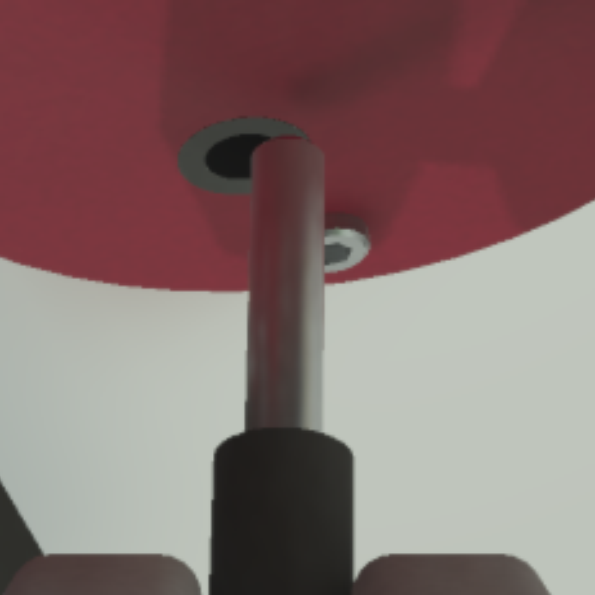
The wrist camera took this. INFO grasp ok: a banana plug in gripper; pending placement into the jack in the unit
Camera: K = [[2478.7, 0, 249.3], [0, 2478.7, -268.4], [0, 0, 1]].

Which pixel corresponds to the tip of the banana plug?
(288, 148)
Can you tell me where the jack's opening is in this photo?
(244, 156)
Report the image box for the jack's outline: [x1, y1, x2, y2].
[205, 133, 284, 178]
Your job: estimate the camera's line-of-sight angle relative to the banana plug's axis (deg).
58
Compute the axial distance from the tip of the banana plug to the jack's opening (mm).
2.5
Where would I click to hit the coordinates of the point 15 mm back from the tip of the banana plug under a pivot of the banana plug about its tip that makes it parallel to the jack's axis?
(318, 396)
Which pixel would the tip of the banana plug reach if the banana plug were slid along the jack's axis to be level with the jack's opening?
(283, 110)
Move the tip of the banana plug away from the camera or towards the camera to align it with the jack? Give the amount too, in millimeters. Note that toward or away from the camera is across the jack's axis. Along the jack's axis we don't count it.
4.0 mm away
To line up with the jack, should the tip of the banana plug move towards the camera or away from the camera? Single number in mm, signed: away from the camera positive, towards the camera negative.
4.0
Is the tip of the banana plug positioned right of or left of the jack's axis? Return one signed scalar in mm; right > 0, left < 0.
2.4
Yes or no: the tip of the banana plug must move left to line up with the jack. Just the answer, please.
Yes
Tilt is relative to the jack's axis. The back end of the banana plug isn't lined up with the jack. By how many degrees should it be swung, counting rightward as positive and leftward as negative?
+7°
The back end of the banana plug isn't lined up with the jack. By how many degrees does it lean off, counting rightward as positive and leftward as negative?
-7°
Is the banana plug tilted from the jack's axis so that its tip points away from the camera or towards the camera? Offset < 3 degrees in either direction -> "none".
none
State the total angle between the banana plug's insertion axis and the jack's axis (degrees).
7
